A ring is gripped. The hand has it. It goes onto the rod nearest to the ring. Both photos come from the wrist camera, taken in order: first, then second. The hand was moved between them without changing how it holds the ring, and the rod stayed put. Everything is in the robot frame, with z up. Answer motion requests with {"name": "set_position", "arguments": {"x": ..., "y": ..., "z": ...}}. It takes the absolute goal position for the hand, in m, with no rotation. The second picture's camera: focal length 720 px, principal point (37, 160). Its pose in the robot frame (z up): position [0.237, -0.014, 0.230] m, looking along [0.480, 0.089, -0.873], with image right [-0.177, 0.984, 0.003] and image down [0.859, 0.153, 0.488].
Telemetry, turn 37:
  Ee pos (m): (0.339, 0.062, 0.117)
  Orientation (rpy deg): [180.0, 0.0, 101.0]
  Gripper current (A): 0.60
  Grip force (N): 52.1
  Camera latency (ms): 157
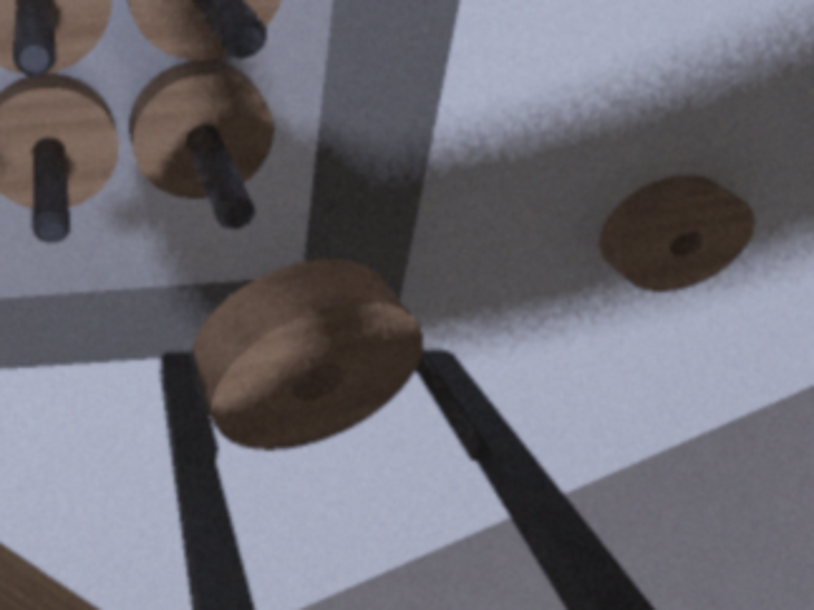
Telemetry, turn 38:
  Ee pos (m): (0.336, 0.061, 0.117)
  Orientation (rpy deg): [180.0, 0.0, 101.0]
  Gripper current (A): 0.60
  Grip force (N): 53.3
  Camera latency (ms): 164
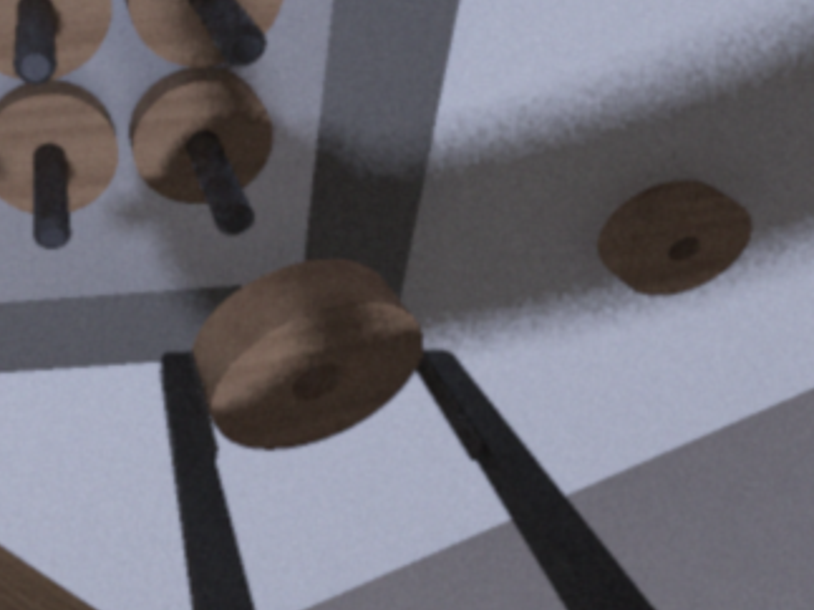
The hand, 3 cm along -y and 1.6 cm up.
{"name": "set_position", "arguments": {"x": 0.336, "y": 0.031, "z": 0.133}}

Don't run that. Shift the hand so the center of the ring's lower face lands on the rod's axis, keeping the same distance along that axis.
{"name": "set_position", "arguments": {"x": 0.336, "y": 0.060, "z": 0.117}}

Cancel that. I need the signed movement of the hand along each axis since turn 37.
(-0.003, -0.001, 0.000)
